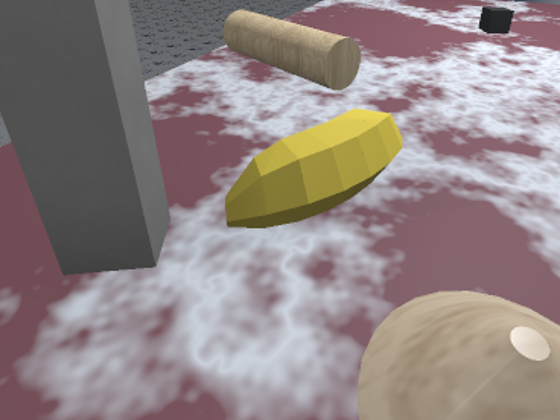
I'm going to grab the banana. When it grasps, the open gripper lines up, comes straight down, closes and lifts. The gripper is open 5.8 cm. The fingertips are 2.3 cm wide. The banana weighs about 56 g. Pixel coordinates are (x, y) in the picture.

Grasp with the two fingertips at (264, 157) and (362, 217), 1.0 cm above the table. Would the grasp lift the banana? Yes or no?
Yes
